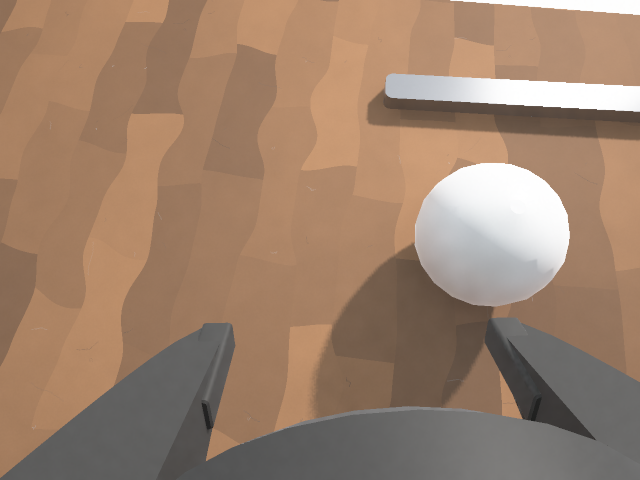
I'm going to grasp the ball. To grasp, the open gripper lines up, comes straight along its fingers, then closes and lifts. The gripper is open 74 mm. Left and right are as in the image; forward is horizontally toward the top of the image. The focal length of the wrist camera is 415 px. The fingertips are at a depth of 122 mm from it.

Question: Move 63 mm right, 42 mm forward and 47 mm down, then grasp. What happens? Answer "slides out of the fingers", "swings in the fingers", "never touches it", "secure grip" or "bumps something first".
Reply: secure grip
